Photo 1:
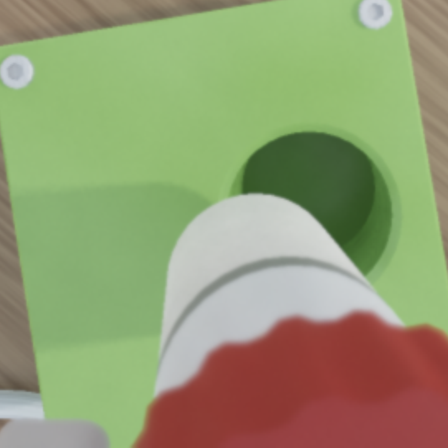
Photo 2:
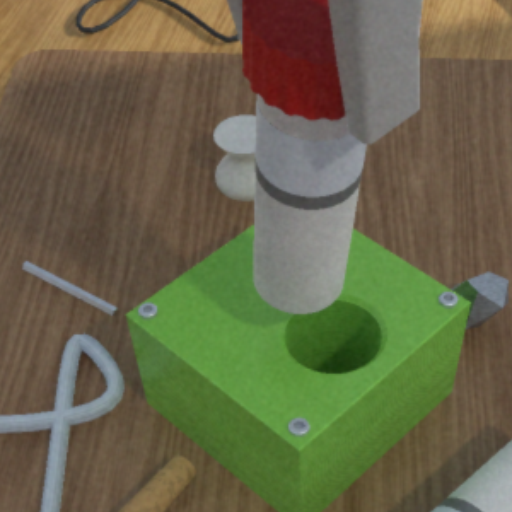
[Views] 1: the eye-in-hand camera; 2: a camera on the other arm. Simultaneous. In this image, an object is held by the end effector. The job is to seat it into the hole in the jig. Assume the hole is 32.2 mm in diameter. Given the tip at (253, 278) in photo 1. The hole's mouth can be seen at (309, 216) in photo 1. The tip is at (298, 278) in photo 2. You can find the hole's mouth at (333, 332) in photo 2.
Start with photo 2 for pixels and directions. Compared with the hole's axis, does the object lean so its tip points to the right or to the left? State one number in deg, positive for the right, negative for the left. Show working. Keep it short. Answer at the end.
Tip at (298, 278)
50 mm back along its center line: (309, 157)
If it were straight, that would be at (296, 141)
The difference has a component of 13.5 px to the right
At about 3.82 px/mm, that's 13.5 / 3.82 = 3.5 mm
Its back end leans asin(3.5 / 50) = 4° that way, so its tip points to the left
Answer: -4
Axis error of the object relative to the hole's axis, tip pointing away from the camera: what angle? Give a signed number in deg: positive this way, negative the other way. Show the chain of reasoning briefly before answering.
If it were straight, the object would be seen about 45° from end-on
It's seen about 38° from end-on
Its back end leans 45 - 38 = 7° nearer to the camera, so its tip points further from the camera
Answer: +7
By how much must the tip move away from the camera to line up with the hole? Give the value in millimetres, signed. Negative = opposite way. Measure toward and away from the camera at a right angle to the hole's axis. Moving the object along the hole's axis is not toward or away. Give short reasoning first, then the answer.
Tip at (298, 278), hole at (333, 332)
Gap along the axis ≈ 21.0 mm
Pushed straight in, it lands at (299, 324)
Its miss has a component of 7.2 px further from the camera
Scale that way ≈ 2.28 px/mm
Offset = 7.2 / 2.28 = 3.2 mm
Answer: -3.2
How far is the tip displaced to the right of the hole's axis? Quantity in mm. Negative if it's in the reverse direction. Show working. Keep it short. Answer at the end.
Tip at (298, 278), hole at (333, 332)
Gap along the axis ≈ 21.0 mm
Pushed straight in, it lands at (299, 324)
Its miss has a component of 34.0 px to the left
Scale that way ≈ 3.05 px/mm
Offset = 34.0 / 3.05 = 11.1 mm
Answer: -11.1
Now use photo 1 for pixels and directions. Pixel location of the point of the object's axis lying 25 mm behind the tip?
(267, 325)
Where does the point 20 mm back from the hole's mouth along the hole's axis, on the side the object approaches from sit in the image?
(309, 235)
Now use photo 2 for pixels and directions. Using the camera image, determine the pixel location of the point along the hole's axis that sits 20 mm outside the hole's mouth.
(334, 288)
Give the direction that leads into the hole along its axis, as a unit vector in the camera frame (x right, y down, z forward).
[0.01, 0.56, 0.83]
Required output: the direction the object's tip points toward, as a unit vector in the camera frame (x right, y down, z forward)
[-0.06, 0.45, 0.89]
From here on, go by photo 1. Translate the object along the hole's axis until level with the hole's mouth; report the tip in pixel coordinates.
(260, 252)
